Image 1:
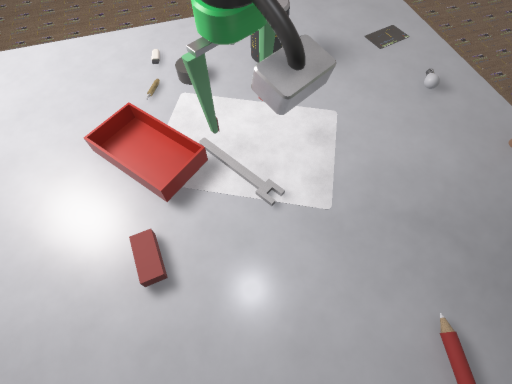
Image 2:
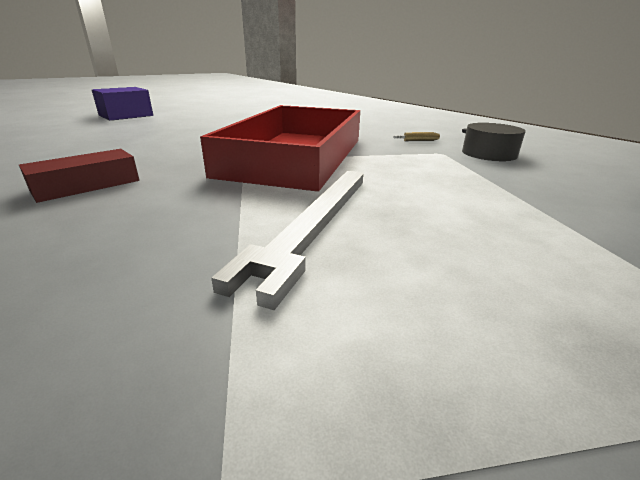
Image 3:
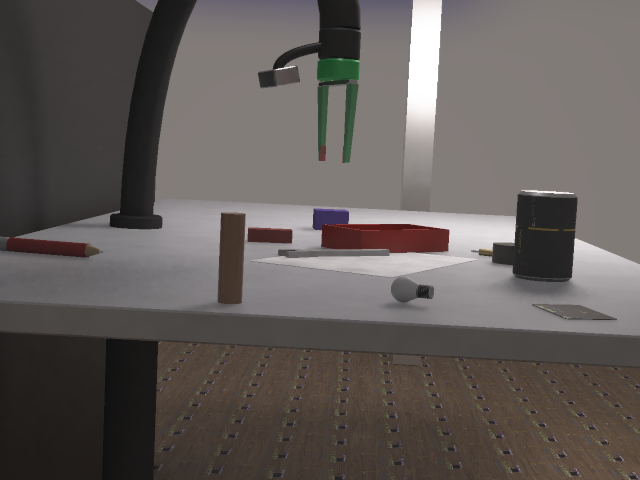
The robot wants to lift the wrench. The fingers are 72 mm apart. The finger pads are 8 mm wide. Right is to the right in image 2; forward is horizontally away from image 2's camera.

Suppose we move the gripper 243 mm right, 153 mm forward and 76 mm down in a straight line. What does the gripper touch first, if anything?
Nothing
